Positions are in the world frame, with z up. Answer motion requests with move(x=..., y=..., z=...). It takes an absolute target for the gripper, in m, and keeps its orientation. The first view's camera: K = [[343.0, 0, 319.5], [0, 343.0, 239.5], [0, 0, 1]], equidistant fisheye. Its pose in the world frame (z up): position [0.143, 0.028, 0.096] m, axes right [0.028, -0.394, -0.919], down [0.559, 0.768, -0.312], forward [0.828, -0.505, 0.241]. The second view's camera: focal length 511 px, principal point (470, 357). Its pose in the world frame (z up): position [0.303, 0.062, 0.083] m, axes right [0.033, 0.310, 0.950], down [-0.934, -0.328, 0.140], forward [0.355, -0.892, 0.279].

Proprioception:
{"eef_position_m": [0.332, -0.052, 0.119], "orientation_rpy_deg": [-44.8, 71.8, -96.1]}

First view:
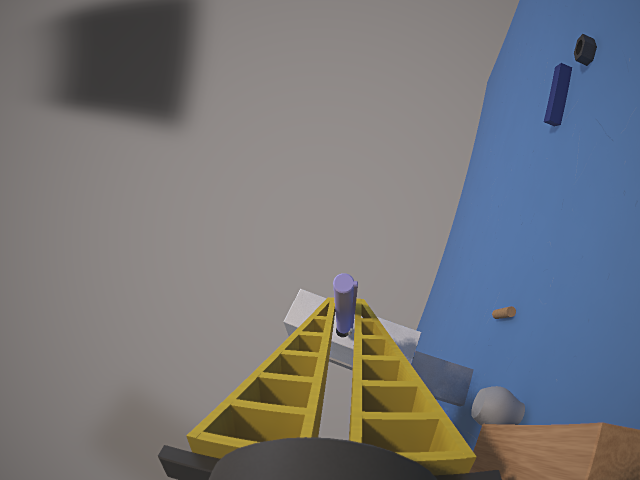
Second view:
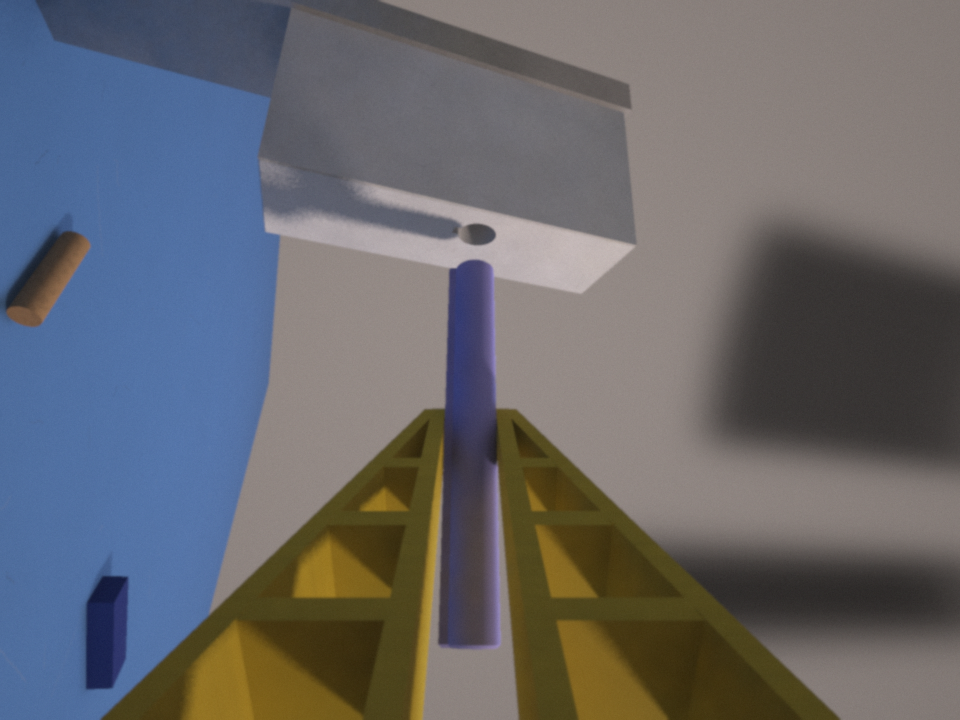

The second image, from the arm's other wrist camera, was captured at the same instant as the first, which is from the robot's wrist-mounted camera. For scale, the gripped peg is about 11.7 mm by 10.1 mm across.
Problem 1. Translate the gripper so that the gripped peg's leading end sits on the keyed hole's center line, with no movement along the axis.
move(x=0.332, y=-0.053, z=0.120)

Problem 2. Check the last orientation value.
[-44.8, 71.8, -96.1]
